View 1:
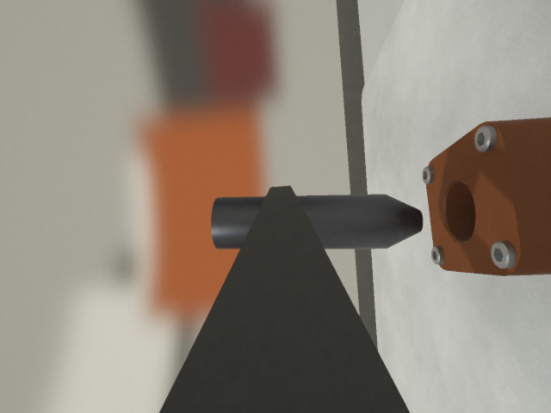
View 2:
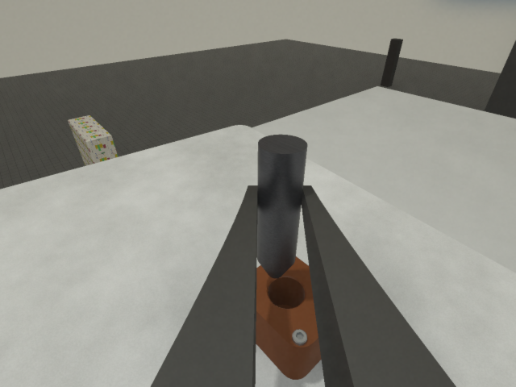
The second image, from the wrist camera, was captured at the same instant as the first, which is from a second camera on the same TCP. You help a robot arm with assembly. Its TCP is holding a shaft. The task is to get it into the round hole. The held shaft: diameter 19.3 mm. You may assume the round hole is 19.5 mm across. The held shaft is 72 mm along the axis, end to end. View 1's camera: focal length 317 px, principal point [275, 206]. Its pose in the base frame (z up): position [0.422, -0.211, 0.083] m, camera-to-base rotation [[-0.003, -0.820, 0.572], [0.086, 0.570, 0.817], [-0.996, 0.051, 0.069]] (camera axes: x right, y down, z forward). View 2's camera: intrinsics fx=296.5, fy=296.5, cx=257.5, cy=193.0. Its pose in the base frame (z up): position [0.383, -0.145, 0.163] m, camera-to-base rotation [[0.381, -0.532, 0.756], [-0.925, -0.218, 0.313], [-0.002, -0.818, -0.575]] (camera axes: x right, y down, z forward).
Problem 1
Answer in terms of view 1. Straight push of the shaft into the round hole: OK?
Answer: Not yet. Swing the shaft's rear end 2° down in the image, pivoting on its tip. Shift the shaft 2 mm up in the image and 7 mm towards the camera. Then slide it straight in.
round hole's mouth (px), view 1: [457, 211]
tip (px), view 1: [419, 220]
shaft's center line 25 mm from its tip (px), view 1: [346, 221]
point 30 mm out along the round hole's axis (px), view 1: [364, 216]
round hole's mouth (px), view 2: [286, 291]
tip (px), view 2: [275, 272]
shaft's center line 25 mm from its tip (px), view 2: [277, 235]
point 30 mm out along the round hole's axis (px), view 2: [289, 251]
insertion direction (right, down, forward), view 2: [0.00, 0.82, 0.57]
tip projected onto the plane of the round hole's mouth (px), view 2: [274, 284]
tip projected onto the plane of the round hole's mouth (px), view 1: [448, 219]
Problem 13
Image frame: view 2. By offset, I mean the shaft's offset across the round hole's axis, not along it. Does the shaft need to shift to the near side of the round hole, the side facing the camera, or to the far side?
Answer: near
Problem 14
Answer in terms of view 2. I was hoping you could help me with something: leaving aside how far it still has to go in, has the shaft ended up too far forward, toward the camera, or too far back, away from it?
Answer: back
